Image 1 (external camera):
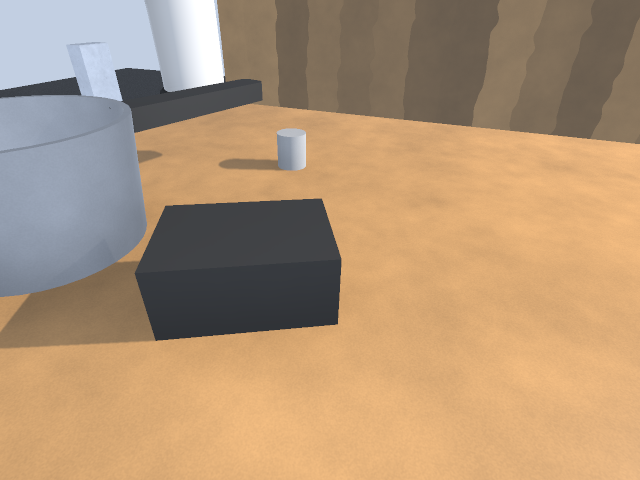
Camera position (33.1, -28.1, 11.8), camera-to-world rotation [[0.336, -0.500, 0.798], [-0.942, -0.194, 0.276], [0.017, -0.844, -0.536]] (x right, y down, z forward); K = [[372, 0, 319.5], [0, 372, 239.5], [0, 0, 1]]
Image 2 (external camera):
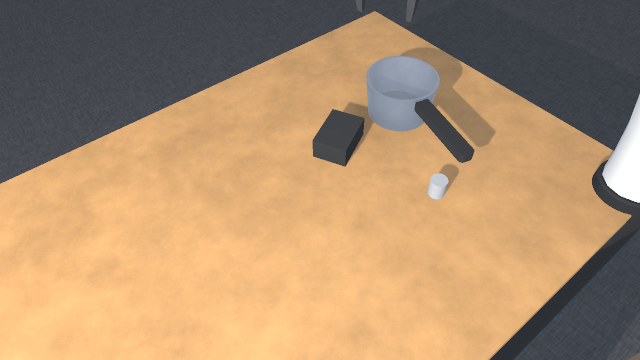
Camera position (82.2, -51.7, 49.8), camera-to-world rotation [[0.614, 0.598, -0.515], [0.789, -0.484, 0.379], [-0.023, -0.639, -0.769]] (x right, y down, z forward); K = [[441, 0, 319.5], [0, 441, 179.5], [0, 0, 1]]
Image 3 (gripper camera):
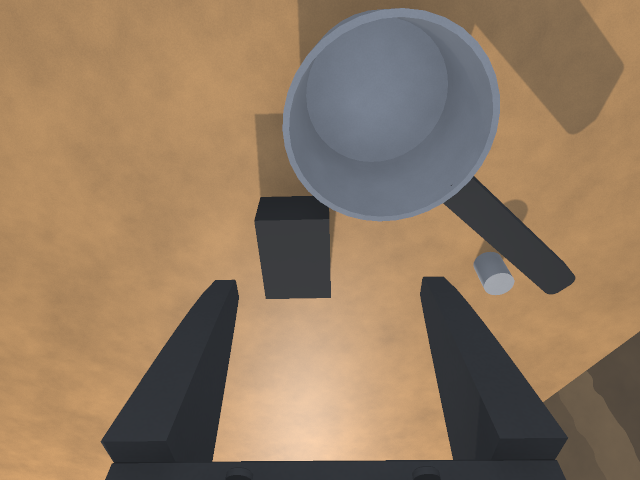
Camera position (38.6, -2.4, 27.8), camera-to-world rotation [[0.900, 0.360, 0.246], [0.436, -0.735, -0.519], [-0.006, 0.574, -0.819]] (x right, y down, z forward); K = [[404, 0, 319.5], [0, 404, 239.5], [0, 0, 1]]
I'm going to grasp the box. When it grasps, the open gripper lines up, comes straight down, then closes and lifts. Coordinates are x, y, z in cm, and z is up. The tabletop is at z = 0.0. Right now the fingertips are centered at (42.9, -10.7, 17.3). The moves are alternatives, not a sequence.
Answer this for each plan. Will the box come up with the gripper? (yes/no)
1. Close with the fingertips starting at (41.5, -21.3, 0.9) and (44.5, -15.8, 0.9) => no
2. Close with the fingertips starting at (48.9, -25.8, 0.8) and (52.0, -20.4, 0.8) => no
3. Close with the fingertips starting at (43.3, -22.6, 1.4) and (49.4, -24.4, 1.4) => no
